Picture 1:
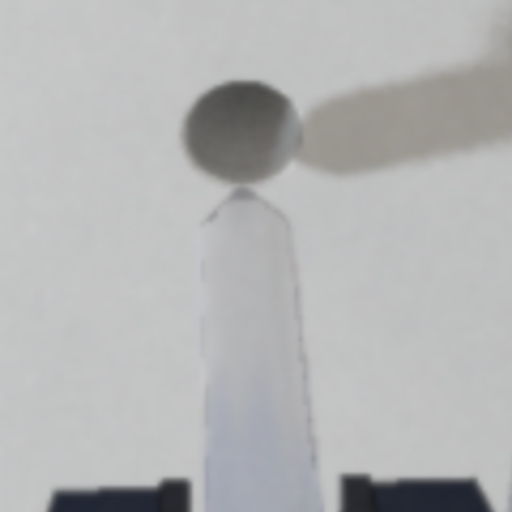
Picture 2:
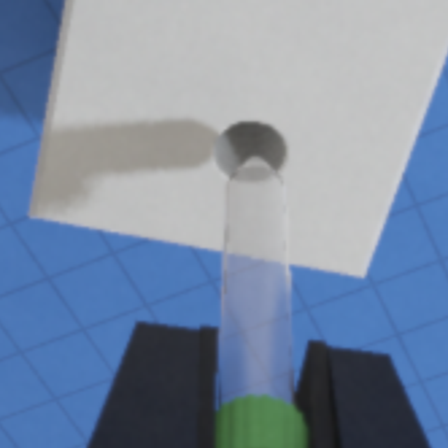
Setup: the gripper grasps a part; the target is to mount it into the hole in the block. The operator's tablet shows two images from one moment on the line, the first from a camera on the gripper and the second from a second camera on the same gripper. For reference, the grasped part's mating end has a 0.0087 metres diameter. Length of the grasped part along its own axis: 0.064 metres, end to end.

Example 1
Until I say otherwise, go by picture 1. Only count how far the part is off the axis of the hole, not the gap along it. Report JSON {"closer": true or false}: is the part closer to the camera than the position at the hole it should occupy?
{"closer": false}
